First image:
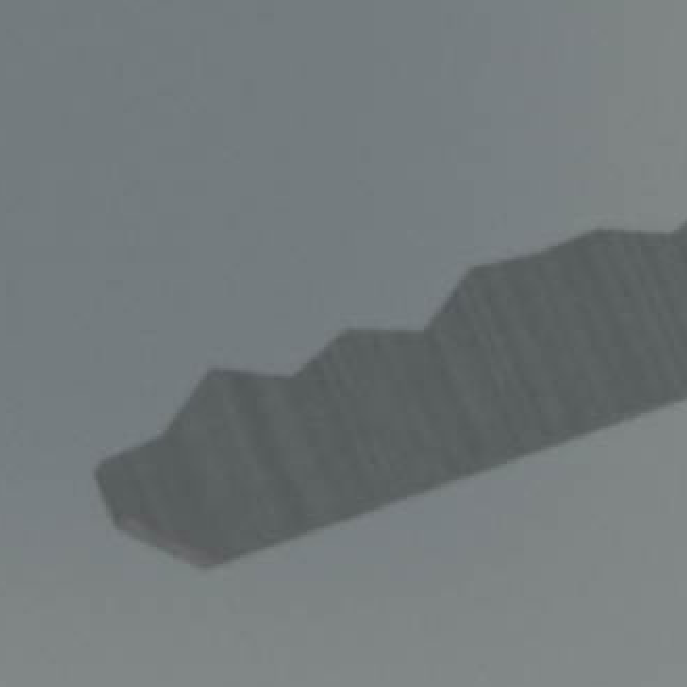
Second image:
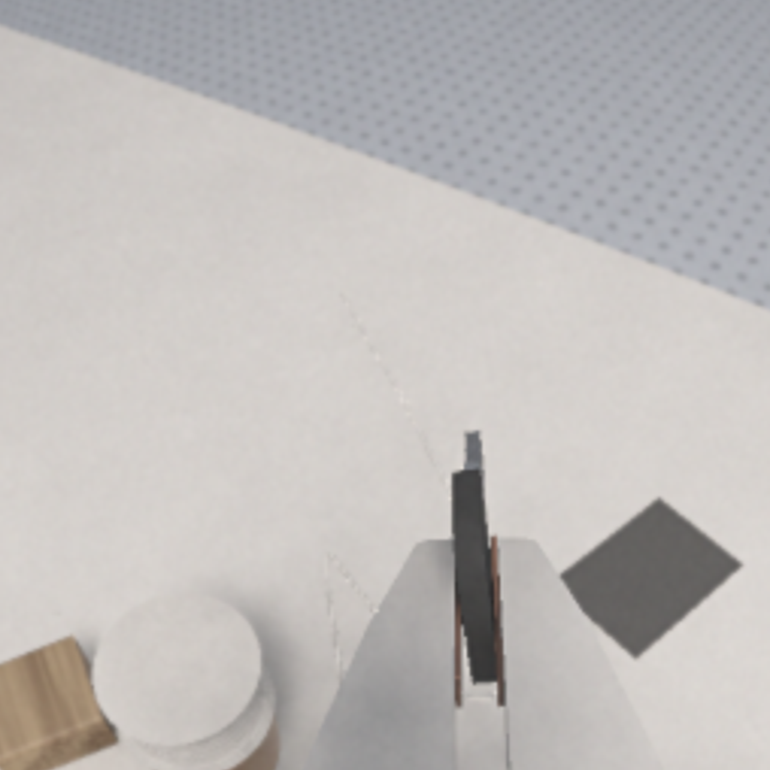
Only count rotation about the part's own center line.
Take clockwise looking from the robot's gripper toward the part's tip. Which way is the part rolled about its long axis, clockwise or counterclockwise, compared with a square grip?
counterclockwise

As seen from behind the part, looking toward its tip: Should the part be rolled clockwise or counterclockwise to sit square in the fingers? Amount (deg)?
5° clockwise

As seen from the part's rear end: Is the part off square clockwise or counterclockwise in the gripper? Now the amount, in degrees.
5° counterclockwise

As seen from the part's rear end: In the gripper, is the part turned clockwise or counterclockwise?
counterclockwise
